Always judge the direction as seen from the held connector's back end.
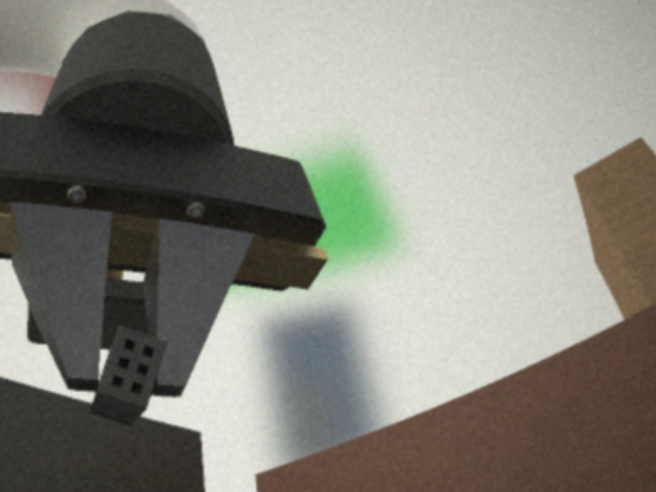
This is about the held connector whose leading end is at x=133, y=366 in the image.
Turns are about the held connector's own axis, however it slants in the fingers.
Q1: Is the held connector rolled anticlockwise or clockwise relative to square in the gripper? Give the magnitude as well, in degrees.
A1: anticlockwise, 15°
